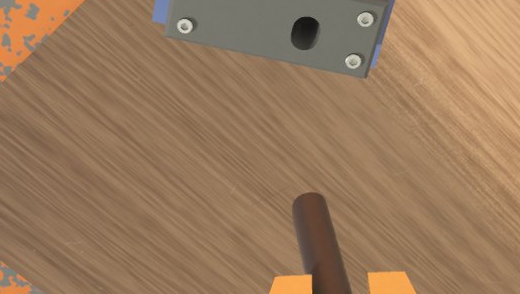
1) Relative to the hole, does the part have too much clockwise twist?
No.

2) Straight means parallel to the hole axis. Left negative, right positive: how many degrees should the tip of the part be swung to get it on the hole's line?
8°

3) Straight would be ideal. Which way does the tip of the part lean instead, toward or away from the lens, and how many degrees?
Toward the lens, 3°

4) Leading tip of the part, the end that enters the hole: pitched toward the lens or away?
Toward the lens

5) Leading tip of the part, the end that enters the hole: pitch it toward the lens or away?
Away
